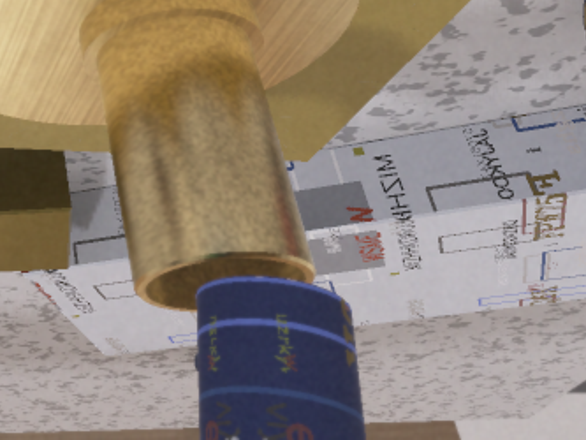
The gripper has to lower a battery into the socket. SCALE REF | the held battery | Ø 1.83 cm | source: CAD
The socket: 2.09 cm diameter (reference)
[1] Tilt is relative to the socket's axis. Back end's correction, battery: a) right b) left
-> a
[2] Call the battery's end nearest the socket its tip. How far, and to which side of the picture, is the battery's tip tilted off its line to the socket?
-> 11° to the right
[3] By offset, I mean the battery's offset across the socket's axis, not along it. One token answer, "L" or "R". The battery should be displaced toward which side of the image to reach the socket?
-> L
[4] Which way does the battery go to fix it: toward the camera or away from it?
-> Away from the camera, 4.8 mm.
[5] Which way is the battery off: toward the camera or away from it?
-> Toward the camera, 4.8 mm.
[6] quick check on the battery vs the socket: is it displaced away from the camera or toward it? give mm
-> toward the camera, 4.8 mm
